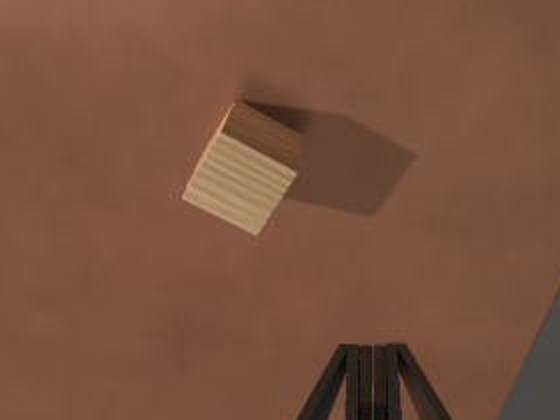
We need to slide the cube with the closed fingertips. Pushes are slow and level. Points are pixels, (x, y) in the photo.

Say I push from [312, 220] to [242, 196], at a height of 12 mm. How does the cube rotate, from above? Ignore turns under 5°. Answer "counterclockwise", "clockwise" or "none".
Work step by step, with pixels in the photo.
In the photo, it goes mostly left.
The center of mass is at [245, 165]. Projected to the push's height, it's at [247, 161].
The push's line passes below the center of mass.
Pushing left, below the center of mass, turns it clockwise.
Answer: clockwise
